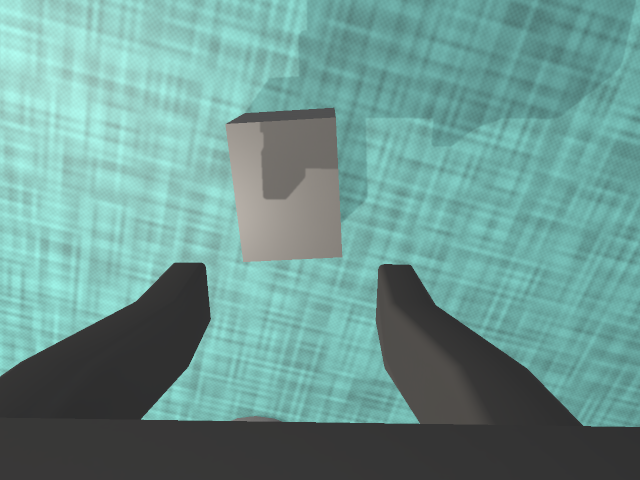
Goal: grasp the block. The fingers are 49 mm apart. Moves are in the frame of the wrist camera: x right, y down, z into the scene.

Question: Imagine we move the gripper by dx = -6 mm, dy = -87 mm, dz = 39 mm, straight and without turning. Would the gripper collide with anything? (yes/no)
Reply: no
